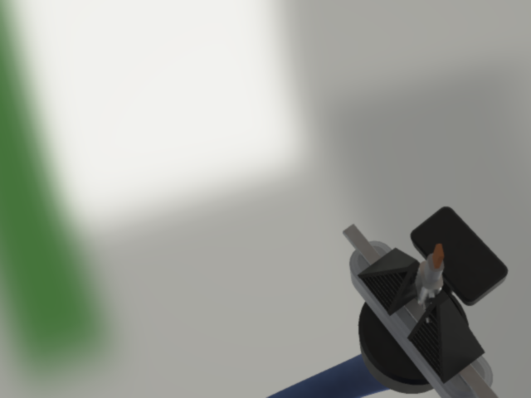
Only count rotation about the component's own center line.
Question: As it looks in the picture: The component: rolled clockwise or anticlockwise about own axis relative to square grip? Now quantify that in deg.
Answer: 30° clockwise
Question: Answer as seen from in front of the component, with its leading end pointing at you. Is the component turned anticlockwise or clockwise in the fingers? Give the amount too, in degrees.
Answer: 30° clockwise
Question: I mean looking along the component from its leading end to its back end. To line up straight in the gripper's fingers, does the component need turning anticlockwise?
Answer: yes
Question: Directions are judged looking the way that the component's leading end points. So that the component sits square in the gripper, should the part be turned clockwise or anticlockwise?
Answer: clockwise
